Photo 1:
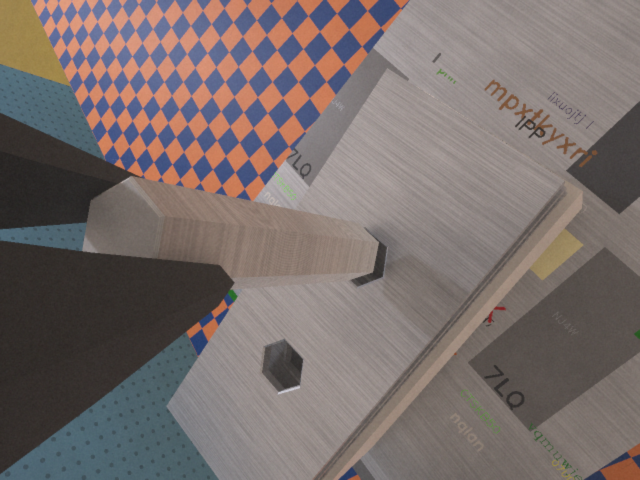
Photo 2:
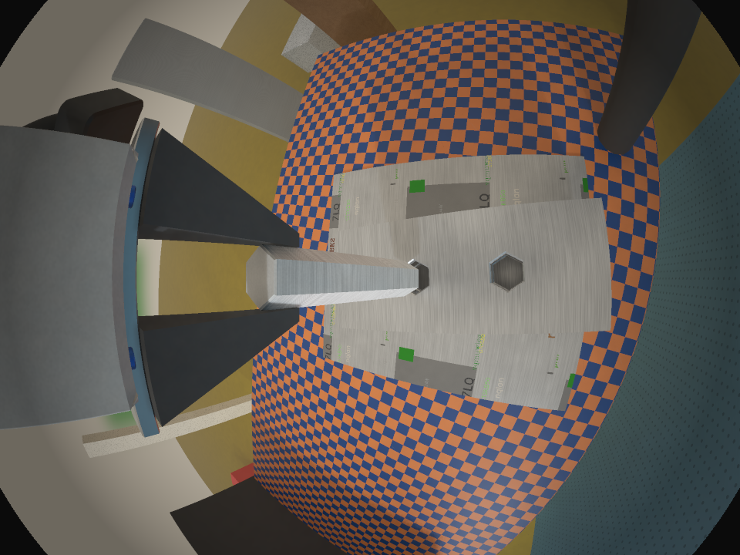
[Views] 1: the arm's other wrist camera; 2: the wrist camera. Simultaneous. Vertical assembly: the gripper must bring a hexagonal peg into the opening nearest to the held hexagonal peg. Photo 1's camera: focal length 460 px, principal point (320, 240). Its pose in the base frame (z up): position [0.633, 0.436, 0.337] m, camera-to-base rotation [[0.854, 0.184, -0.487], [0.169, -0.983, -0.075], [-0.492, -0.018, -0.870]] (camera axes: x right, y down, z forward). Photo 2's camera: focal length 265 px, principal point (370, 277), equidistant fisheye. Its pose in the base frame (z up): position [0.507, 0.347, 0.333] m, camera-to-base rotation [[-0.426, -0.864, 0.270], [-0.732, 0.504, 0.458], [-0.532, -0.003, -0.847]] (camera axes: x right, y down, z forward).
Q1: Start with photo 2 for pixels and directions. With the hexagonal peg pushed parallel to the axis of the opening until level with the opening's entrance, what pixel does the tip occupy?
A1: (410, 278)
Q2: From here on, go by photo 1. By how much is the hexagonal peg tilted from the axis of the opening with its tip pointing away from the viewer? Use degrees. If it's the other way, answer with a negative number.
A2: 2
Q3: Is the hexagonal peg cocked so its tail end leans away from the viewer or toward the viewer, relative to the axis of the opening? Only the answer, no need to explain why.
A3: toward
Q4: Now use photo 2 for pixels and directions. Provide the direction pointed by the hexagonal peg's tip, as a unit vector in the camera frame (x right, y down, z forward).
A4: [0.57, 0.01, 0.82]
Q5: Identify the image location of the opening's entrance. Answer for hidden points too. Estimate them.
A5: (414, 277)
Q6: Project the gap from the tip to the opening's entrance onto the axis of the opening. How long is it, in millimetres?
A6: 10.8 mm
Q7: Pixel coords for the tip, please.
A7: (405, 278)
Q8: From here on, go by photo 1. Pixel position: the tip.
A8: (352, 252)
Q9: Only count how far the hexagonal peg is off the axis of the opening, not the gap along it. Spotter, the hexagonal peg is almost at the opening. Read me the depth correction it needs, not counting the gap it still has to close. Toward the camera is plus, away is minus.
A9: -1.2 mm
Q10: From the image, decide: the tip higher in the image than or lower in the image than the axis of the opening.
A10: higher
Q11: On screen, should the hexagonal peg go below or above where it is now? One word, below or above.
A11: below
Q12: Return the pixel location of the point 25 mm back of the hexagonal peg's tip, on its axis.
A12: (327, 250)
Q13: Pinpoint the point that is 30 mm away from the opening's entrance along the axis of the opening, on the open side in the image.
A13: (329, 259)
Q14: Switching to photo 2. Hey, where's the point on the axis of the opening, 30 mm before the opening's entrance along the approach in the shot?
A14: (397, 277)
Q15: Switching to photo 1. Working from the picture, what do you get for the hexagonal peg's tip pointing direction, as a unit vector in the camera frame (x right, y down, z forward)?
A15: [0.46, 0.05, 0.88]
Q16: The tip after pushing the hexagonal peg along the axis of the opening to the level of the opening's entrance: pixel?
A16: (362, 251)
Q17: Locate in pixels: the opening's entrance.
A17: (360, 258)
